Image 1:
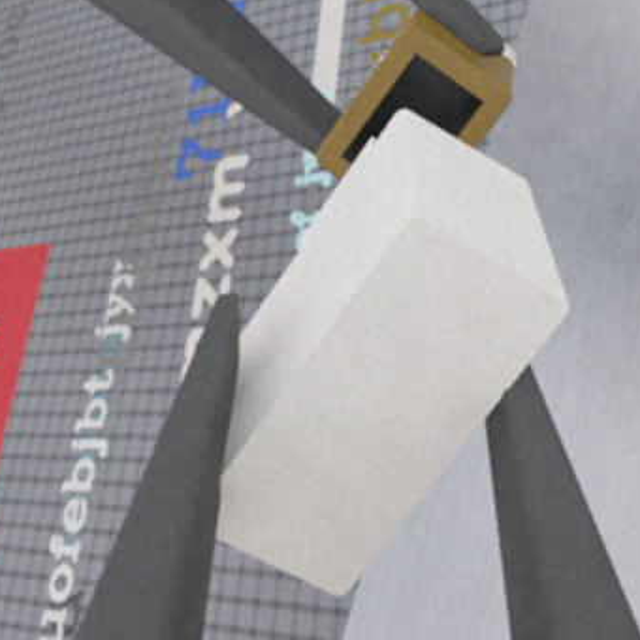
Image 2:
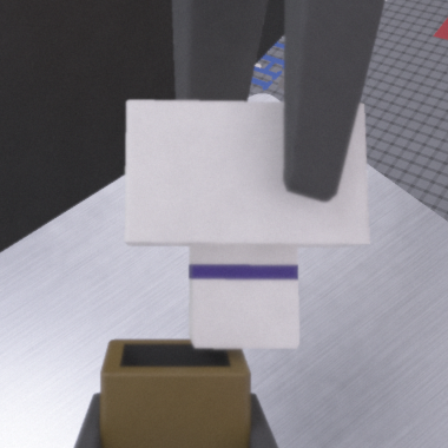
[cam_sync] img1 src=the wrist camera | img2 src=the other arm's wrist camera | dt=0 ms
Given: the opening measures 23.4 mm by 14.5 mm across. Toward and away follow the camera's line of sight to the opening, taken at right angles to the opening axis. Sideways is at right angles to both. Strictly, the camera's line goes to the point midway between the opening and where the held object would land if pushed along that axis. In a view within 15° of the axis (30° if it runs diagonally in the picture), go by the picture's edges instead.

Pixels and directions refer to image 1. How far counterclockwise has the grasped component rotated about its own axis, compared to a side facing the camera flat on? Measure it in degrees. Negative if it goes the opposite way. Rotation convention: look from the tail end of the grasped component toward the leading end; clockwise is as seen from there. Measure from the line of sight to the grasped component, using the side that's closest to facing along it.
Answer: -34
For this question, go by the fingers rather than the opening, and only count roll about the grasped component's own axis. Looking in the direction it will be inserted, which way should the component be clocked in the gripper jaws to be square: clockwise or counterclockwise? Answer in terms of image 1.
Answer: Counterclockwise
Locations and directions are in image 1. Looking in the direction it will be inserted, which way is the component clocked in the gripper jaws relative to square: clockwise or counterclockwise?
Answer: Clockwise
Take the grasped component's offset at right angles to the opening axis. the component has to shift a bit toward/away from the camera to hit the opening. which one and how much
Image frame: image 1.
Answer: toward, 15.0 mm
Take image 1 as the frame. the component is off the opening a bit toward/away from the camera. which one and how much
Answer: away, 15.0 mm
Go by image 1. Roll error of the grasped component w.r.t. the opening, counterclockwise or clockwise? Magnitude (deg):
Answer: counterclockwise, 1°
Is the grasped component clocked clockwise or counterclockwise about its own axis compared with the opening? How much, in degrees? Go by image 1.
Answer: counterclockwise, 1°
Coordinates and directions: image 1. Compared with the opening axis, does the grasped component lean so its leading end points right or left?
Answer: left
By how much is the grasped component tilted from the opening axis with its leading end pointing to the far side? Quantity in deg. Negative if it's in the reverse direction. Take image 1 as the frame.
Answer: -3
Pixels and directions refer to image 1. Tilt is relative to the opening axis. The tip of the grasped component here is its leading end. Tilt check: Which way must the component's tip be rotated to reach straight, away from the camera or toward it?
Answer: The tip must be rotated 3° away from the camera.
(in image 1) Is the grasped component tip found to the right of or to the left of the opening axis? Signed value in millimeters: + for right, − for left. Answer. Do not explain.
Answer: -1.6
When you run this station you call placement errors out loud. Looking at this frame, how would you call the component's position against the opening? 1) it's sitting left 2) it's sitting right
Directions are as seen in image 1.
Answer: 1
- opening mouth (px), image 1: [411, 129]
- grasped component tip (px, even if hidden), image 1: [370, 204]
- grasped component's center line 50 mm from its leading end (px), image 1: [374, 402]
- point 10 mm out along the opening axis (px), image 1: [404, 148]
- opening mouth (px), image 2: [174, 354]
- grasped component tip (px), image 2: [241, 344]
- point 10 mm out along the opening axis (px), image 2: [174, 310]
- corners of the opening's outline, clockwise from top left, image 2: [123, 343], [224, 343], [231, 367], [119, 367]
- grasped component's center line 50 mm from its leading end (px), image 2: [239, 126]
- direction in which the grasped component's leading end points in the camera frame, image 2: [-0.01, 0.99, -0.15]
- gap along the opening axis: 1.7 mm
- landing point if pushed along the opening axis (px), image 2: [241, 352]
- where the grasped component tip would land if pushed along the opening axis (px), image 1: [371, 200]
